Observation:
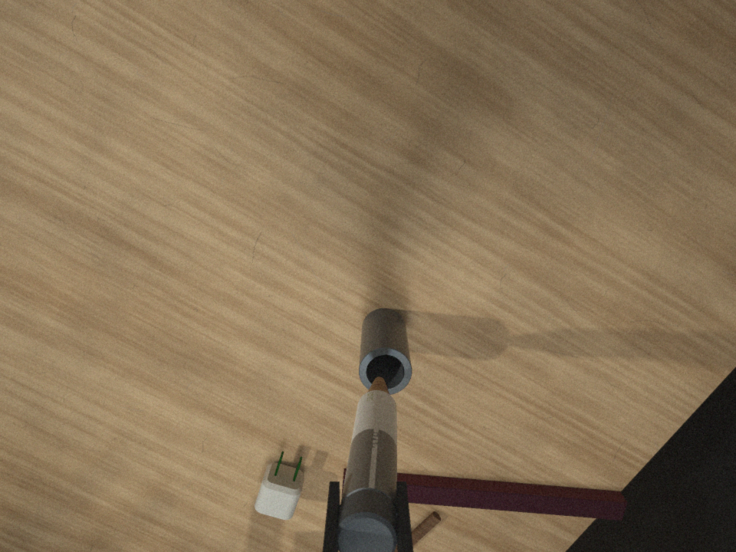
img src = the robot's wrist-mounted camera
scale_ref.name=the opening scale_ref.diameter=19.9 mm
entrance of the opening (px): [385, 372]
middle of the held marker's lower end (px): [380, 374]
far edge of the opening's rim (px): [385, 389]
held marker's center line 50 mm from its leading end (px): [375, 422]
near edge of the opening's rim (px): [384, 354]
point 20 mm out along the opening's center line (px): [386, 392]
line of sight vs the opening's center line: 28°
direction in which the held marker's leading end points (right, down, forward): [0.06, -0.20, 0.98]
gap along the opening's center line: 1.6 mm
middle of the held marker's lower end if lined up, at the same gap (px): [385, 373]
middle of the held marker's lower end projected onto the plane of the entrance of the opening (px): [380, 372]

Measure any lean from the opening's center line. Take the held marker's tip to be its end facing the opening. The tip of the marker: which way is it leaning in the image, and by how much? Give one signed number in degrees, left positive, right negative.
-2°

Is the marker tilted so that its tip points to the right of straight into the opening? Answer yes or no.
yes

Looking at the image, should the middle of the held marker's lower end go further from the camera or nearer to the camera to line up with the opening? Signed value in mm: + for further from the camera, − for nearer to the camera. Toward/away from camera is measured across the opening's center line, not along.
-0.3

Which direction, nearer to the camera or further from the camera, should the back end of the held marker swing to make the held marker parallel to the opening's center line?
further

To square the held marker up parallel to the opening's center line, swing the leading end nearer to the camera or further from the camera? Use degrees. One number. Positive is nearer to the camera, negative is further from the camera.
6
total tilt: 6°
